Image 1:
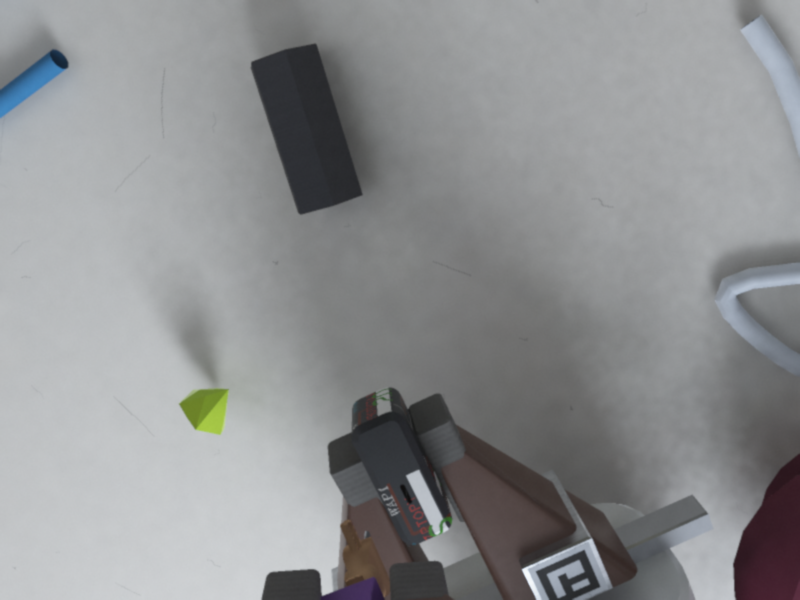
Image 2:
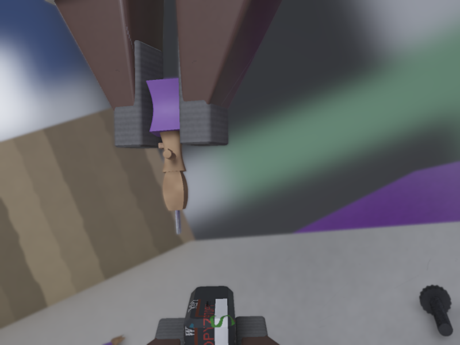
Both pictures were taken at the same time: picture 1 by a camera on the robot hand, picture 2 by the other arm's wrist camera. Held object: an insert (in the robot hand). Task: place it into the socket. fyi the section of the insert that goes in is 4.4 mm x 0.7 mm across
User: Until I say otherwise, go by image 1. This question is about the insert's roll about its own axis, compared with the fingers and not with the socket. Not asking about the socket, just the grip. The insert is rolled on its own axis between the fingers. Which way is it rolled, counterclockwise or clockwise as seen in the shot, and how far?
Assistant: Counterclockwise, 20°
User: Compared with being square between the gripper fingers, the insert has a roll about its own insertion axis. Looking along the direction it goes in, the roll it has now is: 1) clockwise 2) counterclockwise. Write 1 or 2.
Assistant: 2
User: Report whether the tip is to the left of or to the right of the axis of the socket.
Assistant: left
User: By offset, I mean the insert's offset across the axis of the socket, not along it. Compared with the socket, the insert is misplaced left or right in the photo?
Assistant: Left
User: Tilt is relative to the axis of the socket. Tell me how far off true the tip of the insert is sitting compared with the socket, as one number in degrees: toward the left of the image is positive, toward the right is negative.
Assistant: -4°
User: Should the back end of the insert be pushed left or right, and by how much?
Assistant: Right, 4°
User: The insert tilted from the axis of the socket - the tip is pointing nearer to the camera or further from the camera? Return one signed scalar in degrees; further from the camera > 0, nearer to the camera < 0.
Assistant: 2
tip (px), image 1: [370, 540]
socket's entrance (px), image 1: [406, 494]
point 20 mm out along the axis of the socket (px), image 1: [412, 542]
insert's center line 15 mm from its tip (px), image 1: [365, 582]
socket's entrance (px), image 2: [208, 303]
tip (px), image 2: [179, 233]
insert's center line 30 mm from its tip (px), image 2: [170, 116]
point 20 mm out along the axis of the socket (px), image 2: [206, 223]
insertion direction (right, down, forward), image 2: [0.02, 1.00, 0.02]
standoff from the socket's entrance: 17.4 mm
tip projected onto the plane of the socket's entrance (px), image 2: [180, 301]
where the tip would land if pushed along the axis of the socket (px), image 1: [369, 498]
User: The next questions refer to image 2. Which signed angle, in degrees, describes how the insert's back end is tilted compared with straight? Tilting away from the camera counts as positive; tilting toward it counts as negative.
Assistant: +4°
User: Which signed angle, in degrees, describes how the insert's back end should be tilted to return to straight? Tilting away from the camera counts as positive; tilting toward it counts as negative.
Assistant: -4°
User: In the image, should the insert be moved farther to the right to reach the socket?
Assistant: Yes
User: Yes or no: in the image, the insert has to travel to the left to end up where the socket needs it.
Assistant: No
